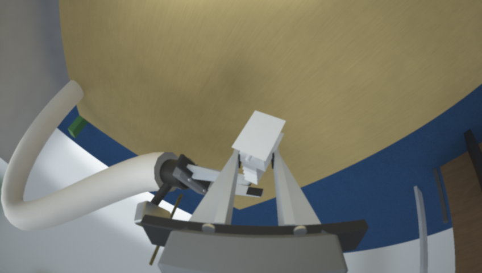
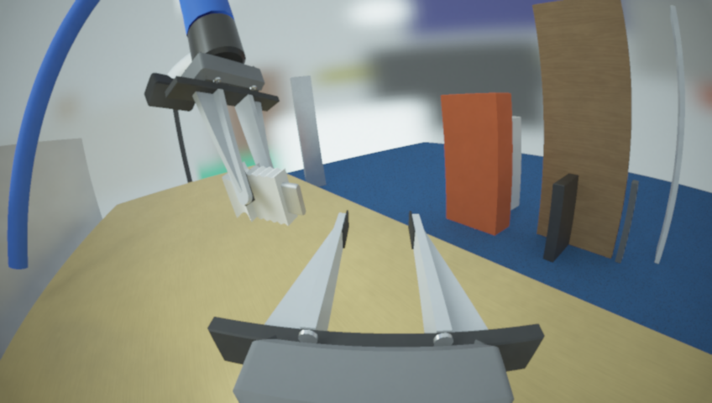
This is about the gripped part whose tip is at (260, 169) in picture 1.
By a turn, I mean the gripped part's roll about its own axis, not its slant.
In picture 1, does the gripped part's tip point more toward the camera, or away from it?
Away
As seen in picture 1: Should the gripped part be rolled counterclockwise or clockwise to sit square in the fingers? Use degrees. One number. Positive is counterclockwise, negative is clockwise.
25
